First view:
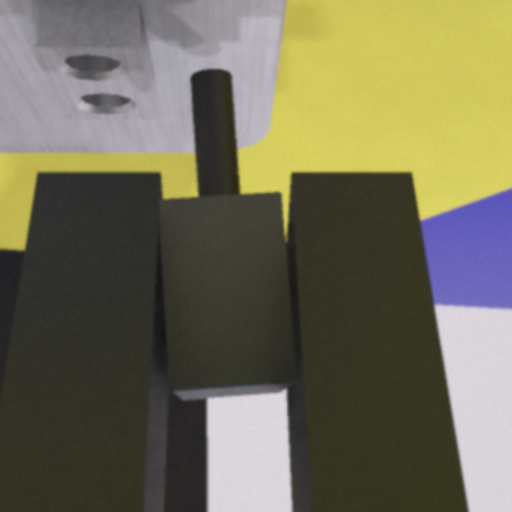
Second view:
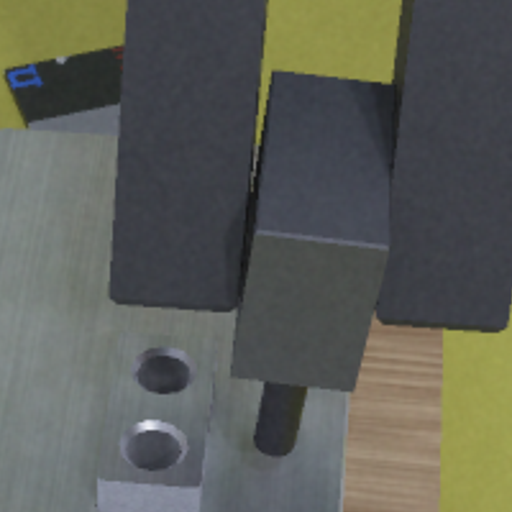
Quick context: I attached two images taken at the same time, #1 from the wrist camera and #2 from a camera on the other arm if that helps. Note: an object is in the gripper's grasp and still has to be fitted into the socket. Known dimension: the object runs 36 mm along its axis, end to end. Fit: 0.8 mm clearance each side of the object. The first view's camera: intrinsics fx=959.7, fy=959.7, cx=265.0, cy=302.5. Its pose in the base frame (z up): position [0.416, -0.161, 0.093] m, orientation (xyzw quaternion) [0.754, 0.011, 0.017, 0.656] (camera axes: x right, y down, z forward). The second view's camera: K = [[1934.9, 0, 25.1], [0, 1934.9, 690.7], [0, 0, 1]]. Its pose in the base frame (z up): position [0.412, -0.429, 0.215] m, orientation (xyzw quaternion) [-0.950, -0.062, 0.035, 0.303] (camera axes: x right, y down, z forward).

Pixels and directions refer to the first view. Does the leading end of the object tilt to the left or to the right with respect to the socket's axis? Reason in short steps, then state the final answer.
Leading end at (211,94)
30 mm back along its center line: (229,343)
If it were straight, that would be at (212,344)
The difference has a component of 16.8 px to the right
At about 8.63 px/mm, that's 16.8 / 8.63 = 1.9 mm
Its back end leans asin(1.9 / 30) = 4° that way, so its leading end points to the left
Answer: left
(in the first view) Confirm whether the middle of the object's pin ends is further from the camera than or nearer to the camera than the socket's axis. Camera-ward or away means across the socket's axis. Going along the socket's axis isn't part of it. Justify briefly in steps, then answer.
The first view: leading end at (211,94), socket at (99,87)
The second view: leading end at (278,402), socket at (158,407)
Let g be the gap along the axis, d the offset away from the first view's camera, and s the offset to the right in the first view
s ≈ 13.4 mm
In the first view it looks 0.2 mm out along the axis: 0.94 g + 0.35 d - 0.02 s = 0.2
In the second view it looks 0.9 mm out along the axis: 0.69 g - 0.71 d - 0.11 s = 0.9
Solving: g = 1.3 mm, d = -2.1 mm
Answer: nearer
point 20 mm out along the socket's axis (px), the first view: (97,250)
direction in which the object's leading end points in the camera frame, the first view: [-0.08, -0.99, 0.13]
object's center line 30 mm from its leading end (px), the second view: (319,198)
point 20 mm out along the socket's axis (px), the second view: (163,276)
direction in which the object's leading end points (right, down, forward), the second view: [-0.03, 0.57, 0.82]
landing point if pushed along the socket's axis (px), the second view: (277,410)
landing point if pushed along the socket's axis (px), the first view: (211,84)
